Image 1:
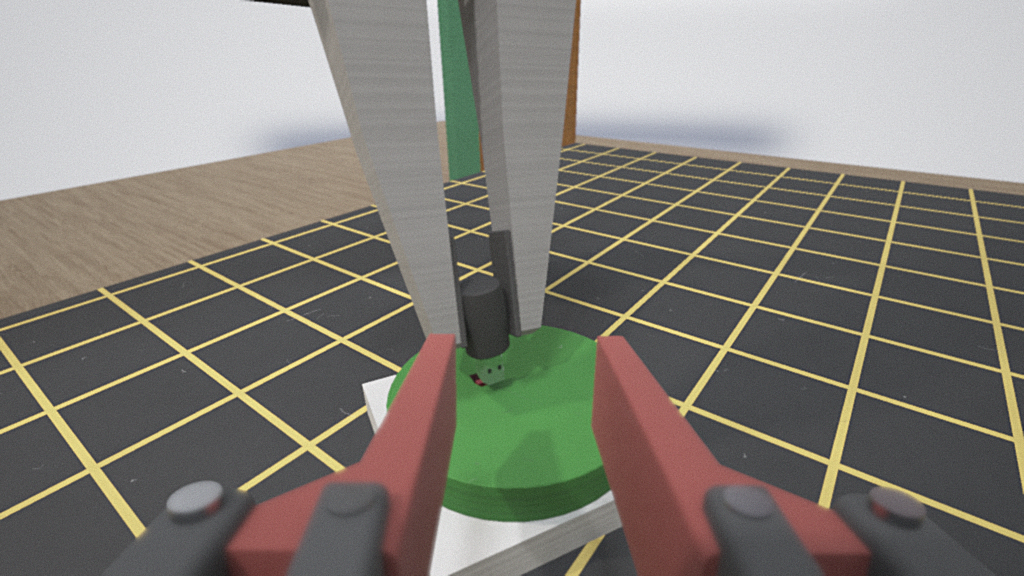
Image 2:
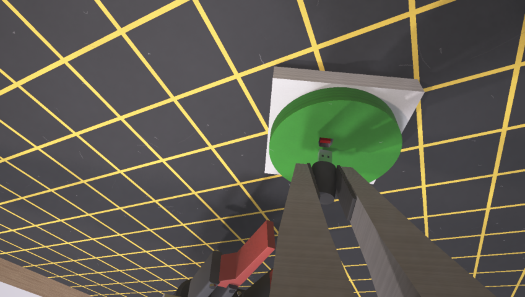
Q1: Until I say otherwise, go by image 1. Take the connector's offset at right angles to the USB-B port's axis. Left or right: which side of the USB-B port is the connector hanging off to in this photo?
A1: right

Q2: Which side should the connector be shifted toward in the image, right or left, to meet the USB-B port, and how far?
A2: Left, 3 mm

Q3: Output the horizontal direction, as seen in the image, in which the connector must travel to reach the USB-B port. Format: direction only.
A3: left

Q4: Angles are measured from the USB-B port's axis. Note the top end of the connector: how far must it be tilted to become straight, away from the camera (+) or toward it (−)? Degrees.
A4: 2°

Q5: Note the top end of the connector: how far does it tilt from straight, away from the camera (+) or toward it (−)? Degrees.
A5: -2°

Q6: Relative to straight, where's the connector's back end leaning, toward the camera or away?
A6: It's leaning toward the camera.

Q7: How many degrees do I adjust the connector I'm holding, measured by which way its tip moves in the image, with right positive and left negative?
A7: -5°

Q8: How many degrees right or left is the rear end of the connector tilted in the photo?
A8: 5° left.

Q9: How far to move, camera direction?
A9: 5 mm away from the camera.

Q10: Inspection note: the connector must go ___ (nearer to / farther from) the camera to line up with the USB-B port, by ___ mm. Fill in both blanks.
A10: Farther from, 5 mm

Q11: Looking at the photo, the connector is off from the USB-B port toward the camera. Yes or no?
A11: Yes
